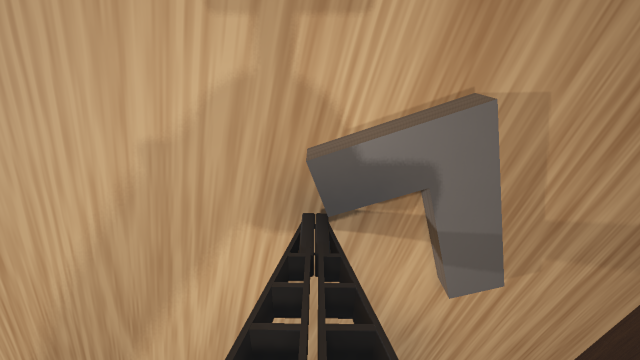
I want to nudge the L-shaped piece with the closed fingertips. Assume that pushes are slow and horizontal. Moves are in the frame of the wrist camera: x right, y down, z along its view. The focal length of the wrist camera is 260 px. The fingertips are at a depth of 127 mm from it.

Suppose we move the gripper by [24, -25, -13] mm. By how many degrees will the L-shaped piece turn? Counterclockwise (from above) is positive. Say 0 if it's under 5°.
-21
